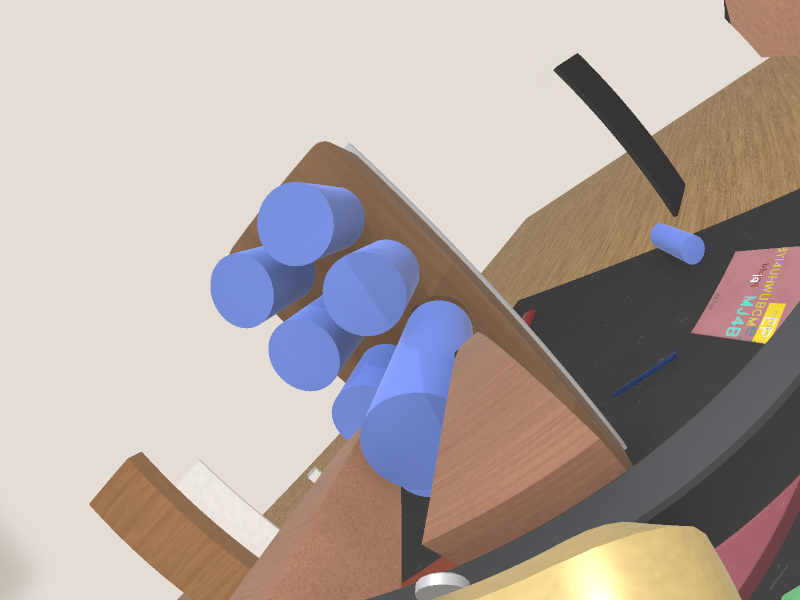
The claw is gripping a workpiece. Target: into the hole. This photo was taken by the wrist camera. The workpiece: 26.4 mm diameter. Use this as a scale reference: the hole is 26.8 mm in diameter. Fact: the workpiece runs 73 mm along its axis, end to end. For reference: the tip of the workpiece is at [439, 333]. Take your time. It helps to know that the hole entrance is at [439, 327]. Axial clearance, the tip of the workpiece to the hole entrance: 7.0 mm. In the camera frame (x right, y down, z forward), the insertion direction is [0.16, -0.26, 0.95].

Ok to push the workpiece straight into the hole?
Yes. It's lined up and straight, so push it straight in.
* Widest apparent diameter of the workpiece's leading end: 67 px
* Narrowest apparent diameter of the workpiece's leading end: 63 px
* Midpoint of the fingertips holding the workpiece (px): [426, 392]
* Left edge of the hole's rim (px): [407, 322]
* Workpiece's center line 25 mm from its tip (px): [435, 358]
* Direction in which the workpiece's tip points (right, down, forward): [0.16, -0.26, 0.95]
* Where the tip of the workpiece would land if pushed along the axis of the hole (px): [440, 327]
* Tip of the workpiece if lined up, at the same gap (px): [439, 332]
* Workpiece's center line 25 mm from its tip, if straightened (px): [435, 358]
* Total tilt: 0°
